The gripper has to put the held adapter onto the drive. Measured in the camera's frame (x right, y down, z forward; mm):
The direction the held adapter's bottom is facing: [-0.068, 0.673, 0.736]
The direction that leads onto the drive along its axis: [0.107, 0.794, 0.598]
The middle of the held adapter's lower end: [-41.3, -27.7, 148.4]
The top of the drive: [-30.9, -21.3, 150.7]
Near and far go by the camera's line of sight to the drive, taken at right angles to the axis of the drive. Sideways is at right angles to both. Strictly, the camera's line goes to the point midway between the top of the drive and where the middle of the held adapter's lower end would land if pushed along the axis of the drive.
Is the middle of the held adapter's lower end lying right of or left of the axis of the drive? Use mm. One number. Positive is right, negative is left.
-8.5

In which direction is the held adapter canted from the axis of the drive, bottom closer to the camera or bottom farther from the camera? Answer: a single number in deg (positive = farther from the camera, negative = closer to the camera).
13

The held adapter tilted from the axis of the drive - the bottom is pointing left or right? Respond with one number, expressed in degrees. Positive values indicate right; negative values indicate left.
-6

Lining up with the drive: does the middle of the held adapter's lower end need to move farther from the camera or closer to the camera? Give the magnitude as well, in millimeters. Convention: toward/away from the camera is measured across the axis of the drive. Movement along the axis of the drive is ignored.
4.9 mm closer
